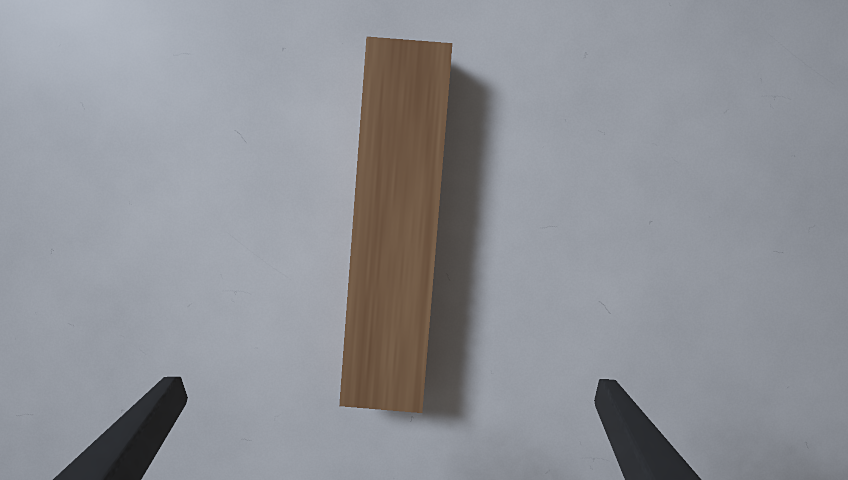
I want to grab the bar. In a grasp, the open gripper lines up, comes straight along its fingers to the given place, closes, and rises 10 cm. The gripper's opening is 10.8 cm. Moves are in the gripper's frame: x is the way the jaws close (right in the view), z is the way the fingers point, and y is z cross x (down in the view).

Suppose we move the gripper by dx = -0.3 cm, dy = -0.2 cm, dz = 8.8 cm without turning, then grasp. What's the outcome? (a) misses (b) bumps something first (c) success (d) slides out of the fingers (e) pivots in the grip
c

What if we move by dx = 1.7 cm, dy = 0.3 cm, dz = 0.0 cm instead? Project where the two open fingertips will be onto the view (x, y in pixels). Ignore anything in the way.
(251, 395) and (660, 398)

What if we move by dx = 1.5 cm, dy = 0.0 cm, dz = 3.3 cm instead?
(278, 313) and (610, 314)

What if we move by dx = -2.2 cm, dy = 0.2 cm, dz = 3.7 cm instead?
(172, 309) and (493, 311)

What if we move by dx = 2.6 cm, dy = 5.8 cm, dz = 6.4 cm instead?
(343, 375) and (586, 377)

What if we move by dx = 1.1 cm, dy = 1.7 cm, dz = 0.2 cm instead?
(240, 427) and (623, 430)

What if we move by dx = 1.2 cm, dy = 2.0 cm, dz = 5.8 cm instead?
(296, 315) and (569, 316)

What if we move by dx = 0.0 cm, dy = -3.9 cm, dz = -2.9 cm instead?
(44, 343) and (694, 347)
